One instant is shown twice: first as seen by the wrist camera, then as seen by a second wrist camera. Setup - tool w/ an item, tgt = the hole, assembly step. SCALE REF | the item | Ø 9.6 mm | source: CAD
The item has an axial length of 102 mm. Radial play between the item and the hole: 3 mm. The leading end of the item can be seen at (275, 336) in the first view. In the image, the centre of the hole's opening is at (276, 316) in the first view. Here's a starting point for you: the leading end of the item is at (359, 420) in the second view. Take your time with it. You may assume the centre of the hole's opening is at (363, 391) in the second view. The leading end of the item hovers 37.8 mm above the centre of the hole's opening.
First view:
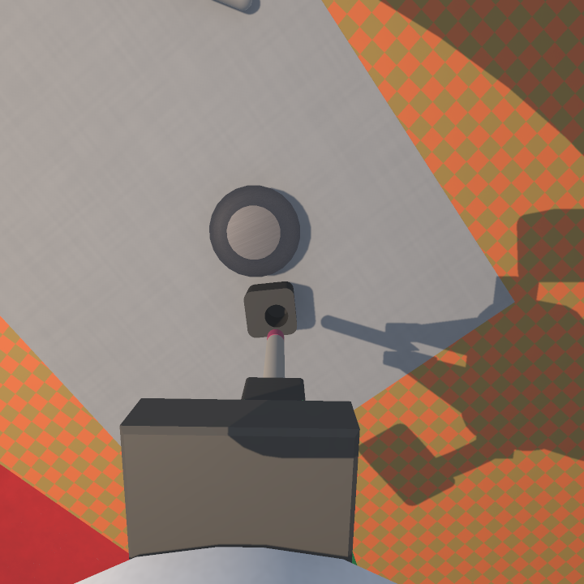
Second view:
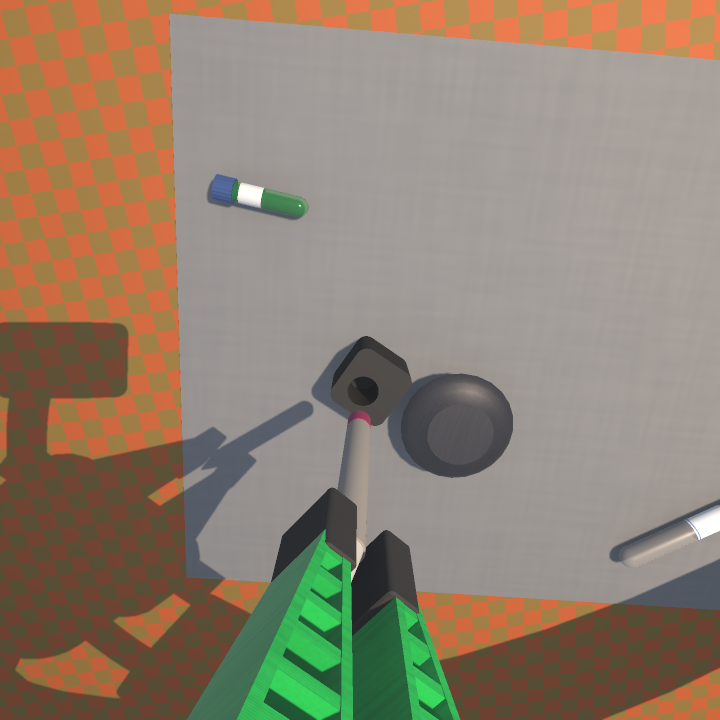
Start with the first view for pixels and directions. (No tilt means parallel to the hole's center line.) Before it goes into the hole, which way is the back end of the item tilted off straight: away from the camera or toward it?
The back end is tilted 2° away from the camera.
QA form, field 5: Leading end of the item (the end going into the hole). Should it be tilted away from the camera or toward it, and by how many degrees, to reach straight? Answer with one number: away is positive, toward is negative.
2°
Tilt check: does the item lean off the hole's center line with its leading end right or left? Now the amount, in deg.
1° left
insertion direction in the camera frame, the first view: [-0.01, -0.20, 0.98]
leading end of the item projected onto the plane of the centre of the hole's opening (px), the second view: (359, 390)
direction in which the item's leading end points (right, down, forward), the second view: [0.04, -0.27, 0.96]
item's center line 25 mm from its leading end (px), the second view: (356, 446)
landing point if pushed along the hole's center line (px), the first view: (277, 318)
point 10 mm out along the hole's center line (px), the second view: (363, 398)
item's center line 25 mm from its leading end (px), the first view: (275, 353)
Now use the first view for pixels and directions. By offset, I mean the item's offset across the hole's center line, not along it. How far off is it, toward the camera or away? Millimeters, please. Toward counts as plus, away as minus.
-1.7 mm
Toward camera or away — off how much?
1.7 mm away from the camera.
